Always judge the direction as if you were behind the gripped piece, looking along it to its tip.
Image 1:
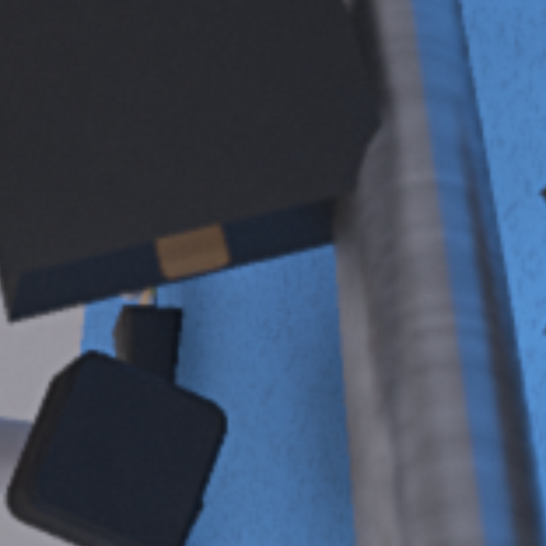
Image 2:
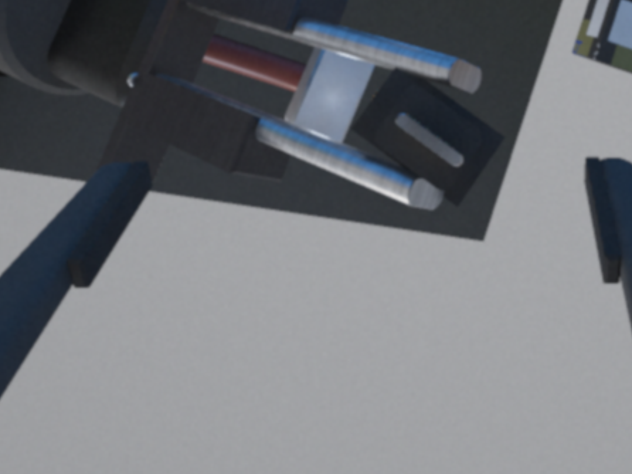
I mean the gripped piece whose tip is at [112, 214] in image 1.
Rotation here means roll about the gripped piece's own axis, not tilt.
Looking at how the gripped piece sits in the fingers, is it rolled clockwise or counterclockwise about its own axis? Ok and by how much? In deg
counterclockwise, 17°
